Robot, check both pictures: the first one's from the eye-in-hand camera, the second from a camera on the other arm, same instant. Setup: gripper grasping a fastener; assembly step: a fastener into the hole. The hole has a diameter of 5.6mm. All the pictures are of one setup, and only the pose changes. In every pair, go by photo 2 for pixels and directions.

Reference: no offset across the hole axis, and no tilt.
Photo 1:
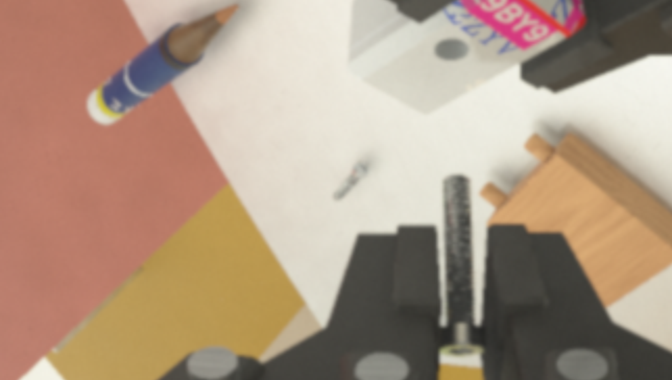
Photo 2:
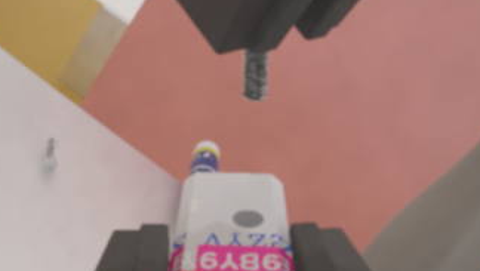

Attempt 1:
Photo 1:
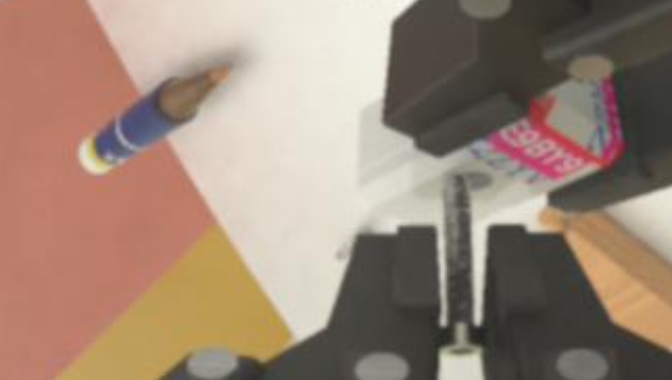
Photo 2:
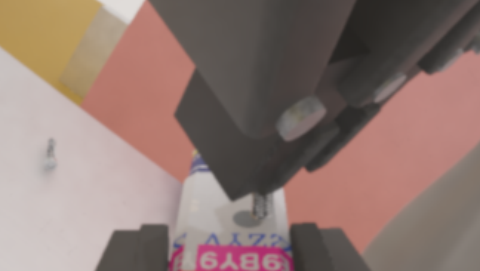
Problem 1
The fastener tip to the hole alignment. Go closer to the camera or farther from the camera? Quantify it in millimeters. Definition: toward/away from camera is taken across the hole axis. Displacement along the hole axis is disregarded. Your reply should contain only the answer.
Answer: closer, 1 mm
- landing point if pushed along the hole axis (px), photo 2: [260, 215]
